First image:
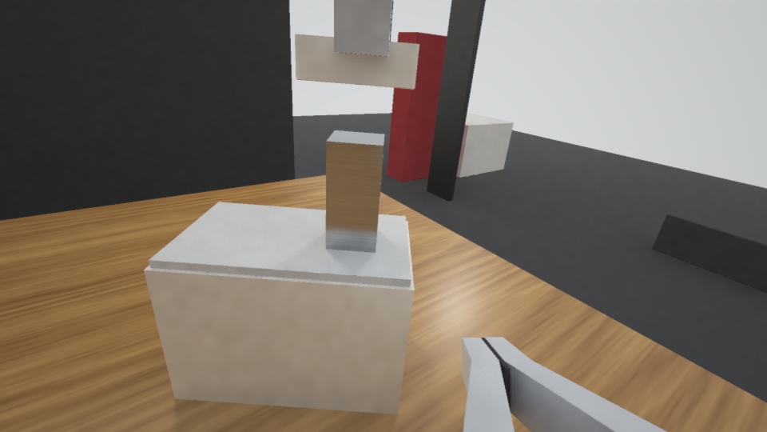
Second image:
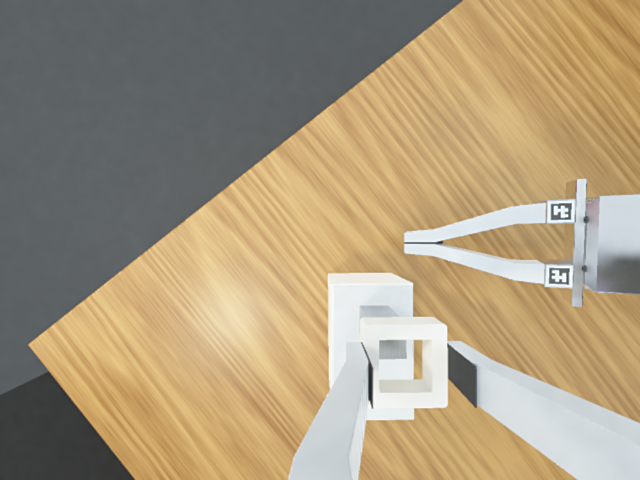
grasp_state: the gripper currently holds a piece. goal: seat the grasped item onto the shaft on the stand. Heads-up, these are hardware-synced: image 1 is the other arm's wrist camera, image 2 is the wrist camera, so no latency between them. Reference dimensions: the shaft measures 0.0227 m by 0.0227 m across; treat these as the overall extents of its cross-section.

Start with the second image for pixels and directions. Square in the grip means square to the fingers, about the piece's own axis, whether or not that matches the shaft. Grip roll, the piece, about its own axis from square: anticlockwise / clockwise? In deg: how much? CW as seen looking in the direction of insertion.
0 deg
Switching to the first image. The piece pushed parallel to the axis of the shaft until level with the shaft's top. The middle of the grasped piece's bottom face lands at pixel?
(357, 137)
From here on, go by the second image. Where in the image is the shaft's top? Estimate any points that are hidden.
(388, 341)
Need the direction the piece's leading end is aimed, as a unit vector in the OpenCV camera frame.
[0.00, 0.00, 1.00]
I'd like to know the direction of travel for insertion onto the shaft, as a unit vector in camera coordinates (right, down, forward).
[0.00, 0.00, 1.00]
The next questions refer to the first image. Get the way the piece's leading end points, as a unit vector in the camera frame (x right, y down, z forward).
[-0.07, 0.91, 0.41]
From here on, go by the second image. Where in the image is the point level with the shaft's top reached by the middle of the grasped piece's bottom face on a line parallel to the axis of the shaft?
(388, 341)
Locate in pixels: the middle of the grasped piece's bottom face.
(398, 355)
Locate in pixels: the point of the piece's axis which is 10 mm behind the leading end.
(403, 362)
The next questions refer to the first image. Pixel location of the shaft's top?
(357, 137)
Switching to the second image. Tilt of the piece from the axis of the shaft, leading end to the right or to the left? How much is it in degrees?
0 deg
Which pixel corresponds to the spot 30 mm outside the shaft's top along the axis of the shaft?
(401, 360)
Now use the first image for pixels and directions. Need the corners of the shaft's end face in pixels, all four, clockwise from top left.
(334, 130), (384, 134), (383, 145), (326, 141)
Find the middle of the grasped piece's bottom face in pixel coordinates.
(359, 81)
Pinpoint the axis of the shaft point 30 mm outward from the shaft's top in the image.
(360, 60)
